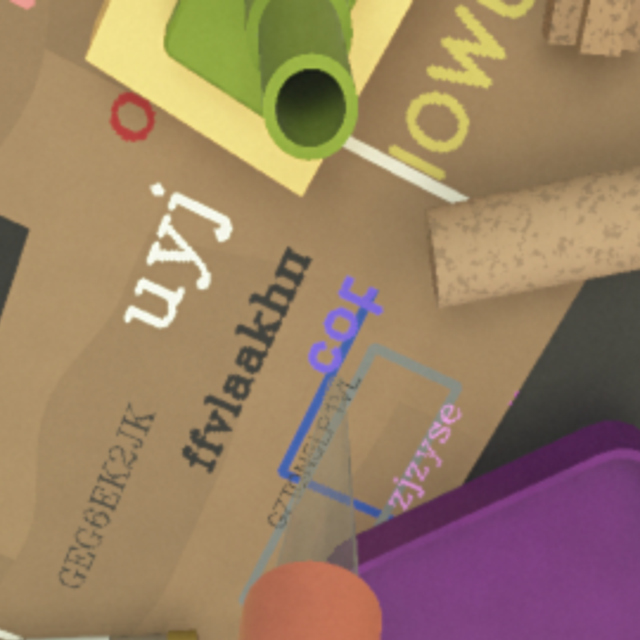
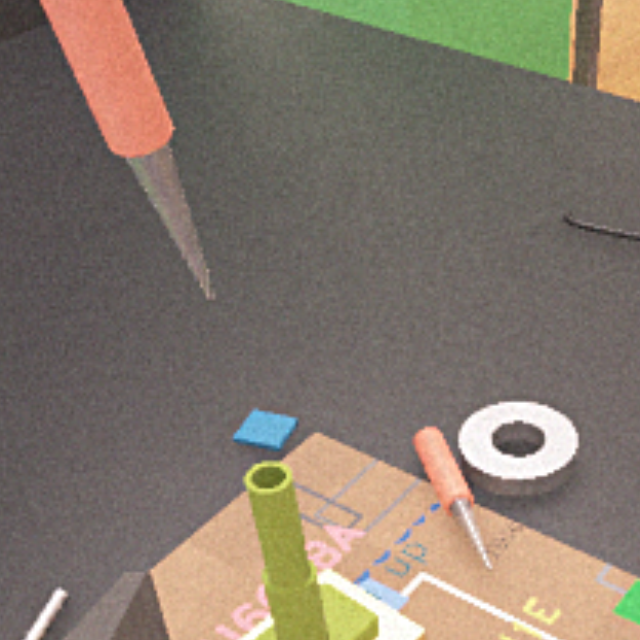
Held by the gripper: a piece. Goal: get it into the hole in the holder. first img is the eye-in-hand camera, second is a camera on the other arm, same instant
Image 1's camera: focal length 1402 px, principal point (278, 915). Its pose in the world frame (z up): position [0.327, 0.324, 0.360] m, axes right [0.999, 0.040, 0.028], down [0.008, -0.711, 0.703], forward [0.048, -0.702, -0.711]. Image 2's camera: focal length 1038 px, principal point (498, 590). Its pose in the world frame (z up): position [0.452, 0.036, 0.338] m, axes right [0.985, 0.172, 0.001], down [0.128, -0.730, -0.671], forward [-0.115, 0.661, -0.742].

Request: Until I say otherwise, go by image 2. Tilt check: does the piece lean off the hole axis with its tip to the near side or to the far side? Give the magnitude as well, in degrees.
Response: far side, 4 degrees

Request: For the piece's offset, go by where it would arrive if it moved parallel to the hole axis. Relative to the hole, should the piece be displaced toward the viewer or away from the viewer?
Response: Away from the viewer

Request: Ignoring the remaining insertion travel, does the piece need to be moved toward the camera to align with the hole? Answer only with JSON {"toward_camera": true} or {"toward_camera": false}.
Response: {"toward_camera": false}

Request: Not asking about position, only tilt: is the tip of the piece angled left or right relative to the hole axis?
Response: right

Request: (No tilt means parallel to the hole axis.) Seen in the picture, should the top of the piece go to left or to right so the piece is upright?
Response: right
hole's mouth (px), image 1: (310, 108)
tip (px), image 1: (336, 382)
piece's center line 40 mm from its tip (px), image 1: (314, 595)
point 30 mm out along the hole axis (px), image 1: (320, 172)
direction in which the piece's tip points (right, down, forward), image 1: [0.08, -0.79, 0.61]
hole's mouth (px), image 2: (268, 477)
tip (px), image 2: (211, 296)
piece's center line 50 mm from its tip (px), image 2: (128, 107)
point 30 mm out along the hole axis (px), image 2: (251, 398)
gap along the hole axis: 70.4 mm
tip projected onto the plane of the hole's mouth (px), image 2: (258, 502)
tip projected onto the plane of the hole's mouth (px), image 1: (311, 189)

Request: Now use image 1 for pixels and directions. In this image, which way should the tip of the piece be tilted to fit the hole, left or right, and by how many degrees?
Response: Left, 8 degrees
